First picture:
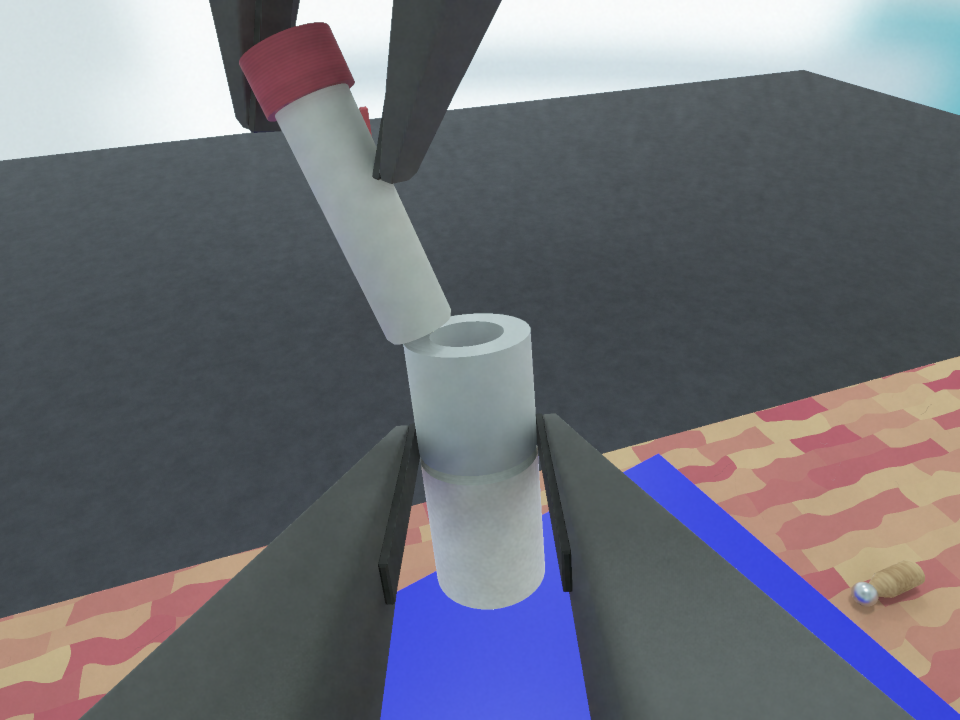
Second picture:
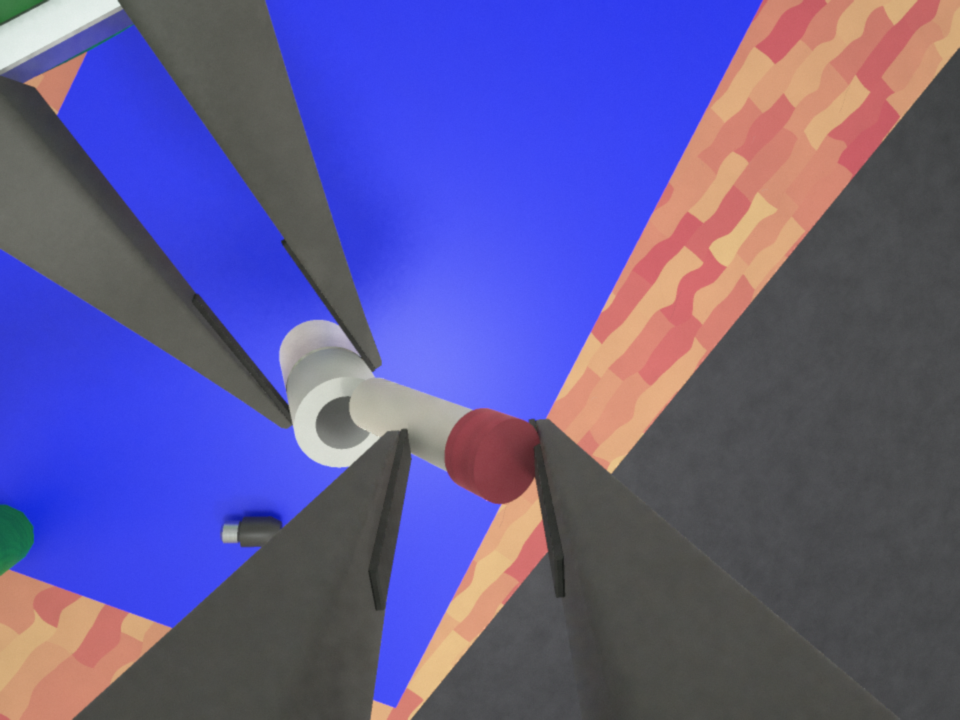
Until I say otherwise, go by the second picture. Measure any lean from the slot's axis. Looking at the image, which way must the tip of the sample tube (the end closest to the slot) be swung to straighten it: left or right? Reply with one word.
right
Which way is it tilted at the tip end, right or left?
left
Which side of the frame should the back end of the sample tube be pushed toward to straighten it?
Left
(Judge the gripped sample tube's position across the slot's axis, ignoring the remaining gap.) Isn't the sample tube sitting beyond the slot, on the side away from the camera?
No
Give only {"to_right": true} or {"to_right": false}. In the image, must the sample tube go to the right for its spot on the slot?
{"to_right": false}
